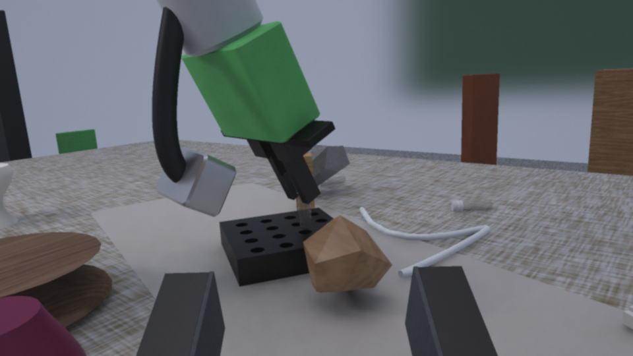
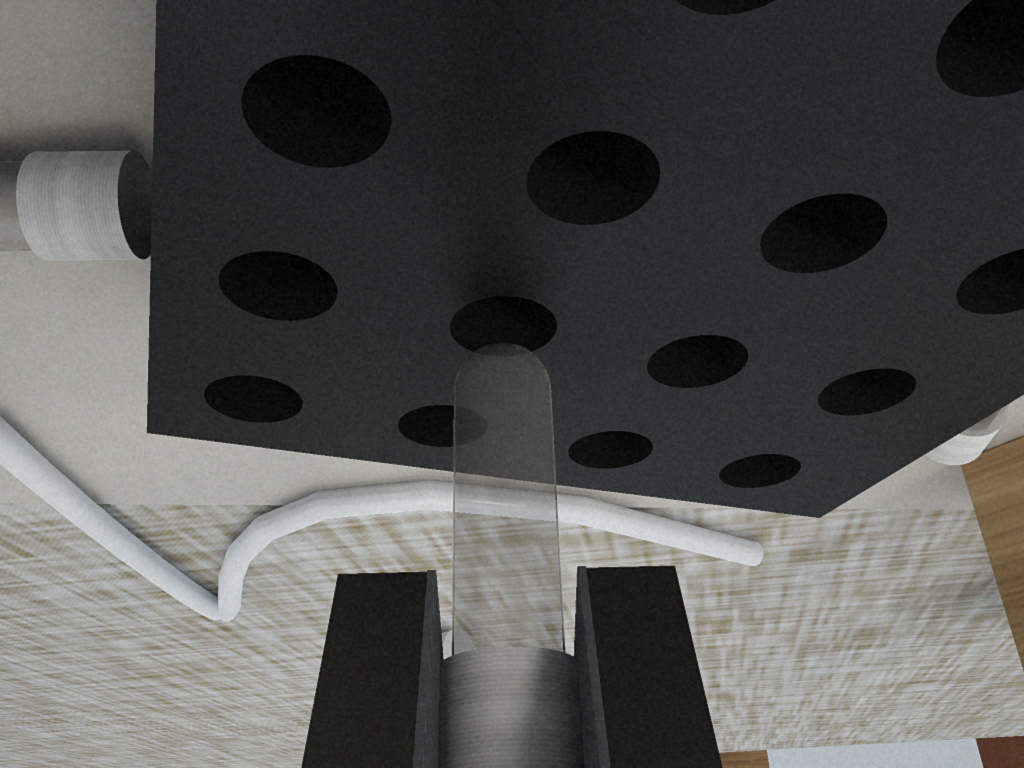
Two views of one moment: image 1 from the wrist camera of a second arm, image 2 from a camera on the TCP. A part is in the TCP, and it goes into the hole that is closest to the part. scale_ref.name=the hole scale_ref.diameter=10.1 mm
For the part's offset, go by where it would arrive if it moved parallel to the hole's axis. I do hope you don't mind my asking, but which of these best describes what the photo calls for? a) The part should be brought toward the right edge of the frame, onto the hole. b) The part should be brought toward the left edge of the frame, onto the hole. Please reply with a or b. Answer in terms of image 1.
b

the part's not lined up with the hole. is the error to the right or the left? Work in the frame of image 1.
to the right

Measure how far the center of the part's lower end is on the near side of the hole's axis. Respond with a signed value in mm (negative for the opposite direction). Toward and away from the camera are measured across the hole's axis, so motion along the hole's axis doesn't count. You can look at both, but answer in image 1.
0

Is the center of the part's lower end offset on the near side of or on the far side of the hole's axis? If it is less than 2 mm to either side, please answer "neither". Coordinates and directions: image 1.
neither
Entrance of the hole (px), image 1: (305, 232)
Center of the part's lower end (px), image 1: (305, 229)
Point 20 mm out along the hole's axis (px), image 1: (303, 206)
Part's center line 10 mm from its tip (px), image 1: (305, 216)
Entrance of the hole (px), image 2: (503, 327)
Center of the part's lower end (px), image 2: (501, 351)
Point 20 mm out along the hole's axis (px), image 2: (508, 529)
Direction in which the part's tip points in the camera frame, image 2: [-0.03, -0.86, 0.51]
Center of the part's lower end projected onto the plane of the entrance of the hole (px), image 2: (501, 332)
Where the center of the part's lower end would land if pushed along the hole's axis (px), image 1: (306, 231)

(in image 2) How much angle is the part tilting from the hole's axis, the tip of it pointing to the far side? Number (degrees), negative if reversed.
0

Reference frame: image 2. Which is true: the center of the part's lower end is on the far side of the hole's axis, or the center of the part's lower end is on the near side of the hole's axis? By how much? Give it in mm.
1 mm to the far side

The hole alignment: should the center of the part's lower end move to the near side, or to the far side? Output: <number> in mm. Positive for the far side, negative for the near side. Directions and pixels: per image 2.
-1
